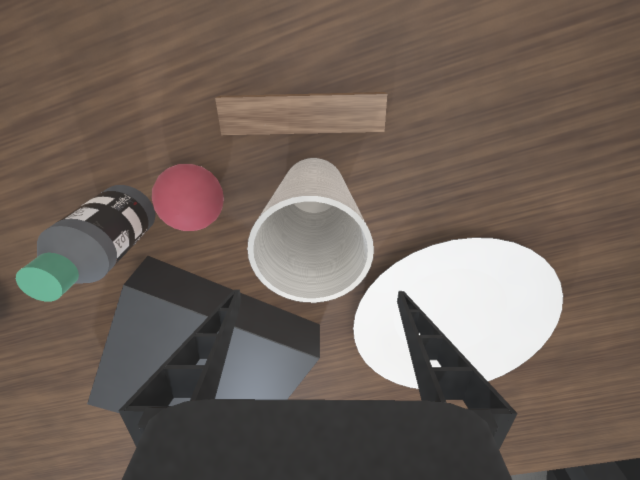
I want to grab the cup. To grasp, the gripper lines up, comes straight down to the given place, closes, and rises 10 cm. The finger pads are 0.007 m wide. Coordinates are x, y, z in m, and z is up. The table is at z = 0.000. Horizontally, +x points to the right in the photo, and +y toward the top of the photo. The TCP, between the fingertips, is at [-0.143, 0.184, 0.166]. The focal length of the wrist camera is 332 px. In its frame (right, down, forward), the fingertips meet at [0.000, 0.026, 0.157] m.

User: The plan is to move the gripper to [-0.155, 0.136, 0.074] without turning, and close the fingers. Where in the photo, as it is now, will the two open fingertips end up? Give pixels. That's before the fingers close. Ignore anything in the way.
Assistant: [257, 266] and [351, 267]

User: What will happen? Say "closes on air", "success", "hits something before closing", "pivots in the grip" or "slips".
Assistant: slips

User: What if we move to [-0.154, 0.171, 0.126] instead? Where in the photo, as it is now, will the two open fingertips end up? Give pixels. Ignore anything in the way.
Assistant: [239, 268] and [363, 269]

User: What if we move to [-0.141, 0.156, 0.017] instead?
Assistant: [281, 212] and [363, 213]
